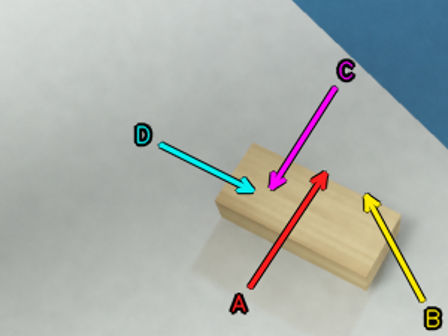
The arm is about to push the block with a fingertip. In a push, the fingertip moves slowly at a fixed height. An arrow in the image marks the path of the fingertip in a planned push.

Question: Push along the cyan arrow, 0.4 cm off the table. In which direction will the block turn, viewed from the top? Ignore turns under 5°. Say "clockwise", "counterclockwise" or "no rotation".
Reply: no rotation
